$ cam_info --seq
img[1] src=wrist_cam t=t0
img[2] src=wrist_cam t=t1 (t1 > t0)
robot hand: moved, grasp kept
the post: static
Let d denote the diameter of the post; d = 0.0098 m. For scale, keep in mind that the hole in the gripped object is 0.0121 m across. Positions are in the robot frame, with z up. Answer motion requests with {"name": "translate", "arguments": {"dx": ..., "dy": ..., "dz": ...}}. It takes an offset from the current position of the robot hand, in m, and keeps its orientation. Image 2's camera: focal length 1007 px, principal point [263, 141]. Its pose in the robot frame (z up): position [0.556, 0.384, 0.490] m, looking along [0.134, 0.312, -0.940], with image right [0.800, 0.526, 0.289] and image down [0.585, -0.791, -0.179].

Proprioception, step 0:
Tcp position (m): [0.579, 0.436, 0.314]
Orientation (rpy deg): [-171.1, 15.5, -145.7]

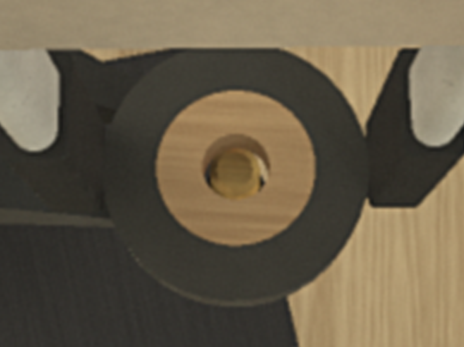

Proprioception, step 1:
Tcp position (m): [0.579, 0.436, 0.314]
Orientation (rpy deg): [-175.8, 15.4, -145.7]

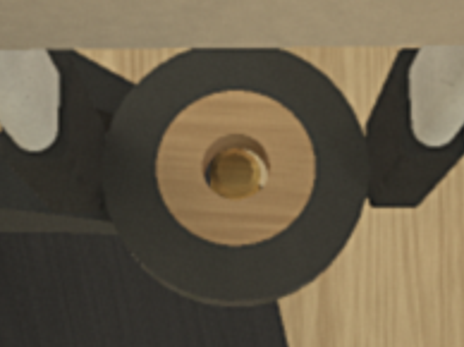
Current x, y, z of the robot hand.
[0.579, 0.436, 0.314]
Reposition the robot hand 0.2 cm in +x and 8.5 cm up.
{"name": "translate", "arguments": {"dx": 0.002, "dy": 0.000, "dz": 0.085}}
